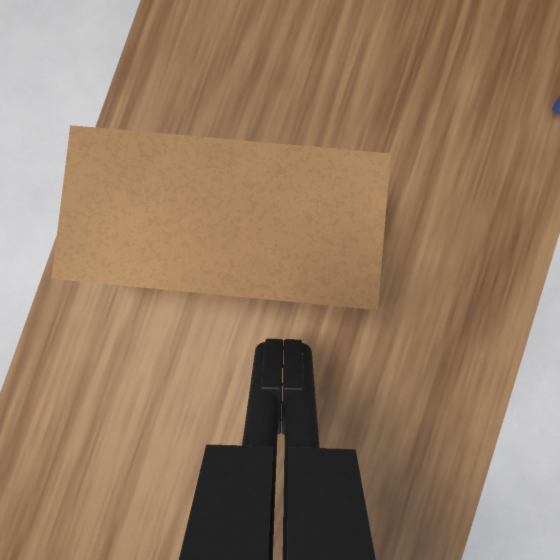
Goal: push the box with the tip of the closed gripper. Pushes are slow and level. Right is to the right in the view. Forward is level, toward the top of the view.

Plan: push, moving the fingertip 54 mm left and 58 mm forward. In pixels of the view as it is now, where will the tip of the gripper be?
(175, 242)

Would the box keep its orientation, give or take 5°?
No
